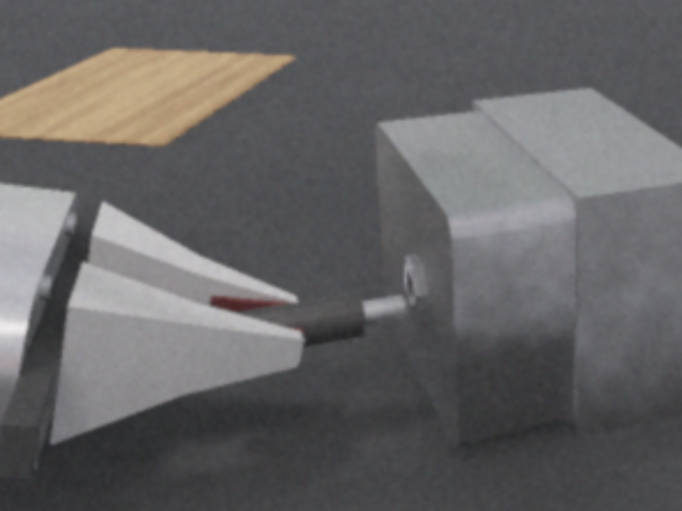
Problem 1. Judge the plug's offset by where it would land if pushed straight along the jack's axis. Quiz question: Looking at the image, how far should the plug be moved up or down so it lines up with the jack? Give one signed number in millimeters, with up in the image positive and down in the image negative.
+5 mm
